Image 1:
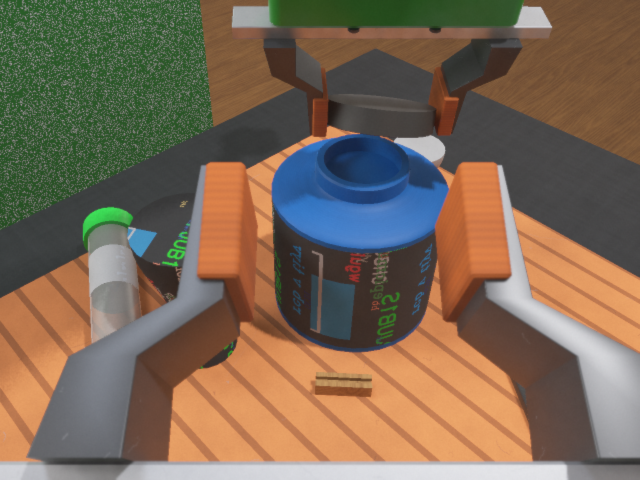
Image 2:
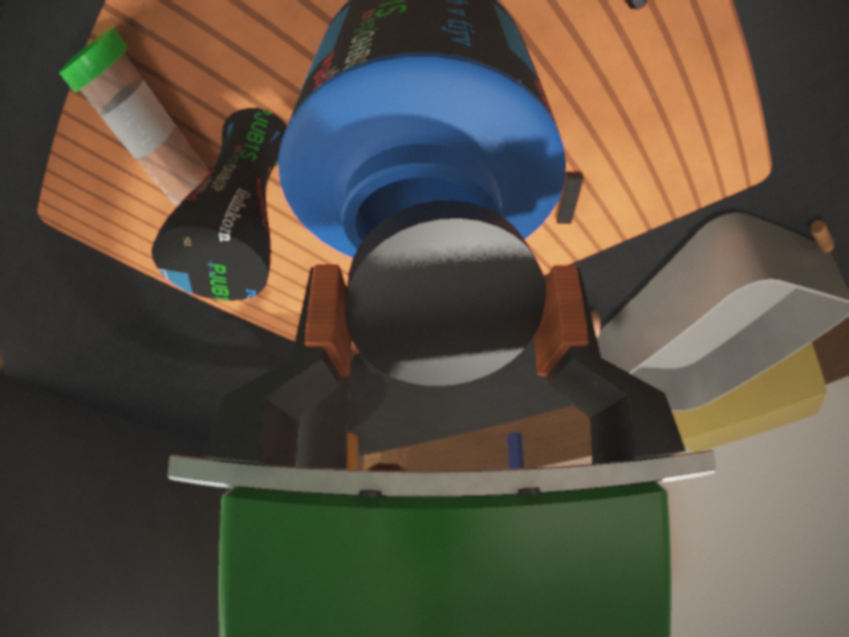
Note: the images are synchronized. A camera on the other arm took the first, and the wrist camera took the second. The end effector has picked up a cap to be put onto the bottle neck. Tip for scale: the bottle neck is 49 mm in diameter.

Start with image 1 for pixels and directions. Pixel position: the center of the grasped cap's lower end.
[378, 126]
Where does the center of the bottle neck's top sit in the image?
[362, 159]
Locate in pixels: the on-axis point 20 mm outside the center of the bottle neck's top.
[365, 126]
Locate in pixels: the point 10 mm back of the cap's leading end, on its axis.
[380, 106]
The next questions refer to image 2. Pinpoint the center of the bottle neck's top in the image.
[421, 227]
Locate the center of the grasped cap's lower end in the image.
[442, 288]
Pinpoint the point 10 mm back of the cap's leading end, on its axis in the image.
[447, 309]
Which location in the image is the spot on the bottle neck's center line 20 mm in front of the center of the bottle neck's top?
[421, 281]
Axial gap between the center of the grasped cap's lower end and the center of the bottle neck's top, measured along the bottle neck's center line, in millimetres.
21 mm
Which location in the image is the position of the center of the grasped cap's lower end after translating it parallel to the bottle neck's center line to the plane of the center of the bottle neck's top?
[440, 231]
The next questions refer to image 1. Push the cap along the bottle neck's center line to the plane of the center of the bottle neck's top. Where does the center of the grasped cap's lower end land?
[374, 161]
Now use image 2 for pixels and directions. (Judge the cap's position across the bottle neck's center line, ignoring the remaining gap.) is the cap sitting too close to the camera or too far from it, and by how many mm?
too far from the camera, 2 mm
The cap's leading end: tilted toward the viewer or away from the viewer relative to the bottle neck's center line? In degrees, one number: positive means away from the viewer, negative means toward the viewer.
23
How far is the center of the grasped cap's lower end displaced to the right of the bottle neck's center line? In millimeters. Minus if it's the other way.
6
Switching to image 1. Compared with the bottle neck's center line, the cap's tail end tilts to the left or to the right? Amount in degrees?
Right, 2 degrees
